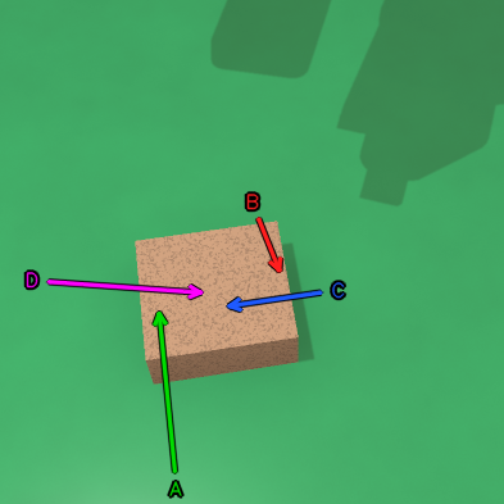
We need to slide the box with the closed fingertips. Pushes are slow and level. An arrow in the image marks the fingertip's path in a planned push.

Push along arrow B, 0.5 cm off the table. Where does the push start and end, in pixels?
From (258, 219) to (279, 270)

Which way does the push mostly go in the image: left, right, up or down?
down

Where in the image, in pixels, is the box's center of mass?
(216, 301)

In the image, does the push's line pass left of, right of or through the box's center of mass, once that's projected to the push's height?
Right of it

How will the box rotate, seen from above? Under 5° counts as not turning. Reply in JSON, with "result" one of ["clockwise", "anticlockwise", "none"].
{"result": "clockwise"}
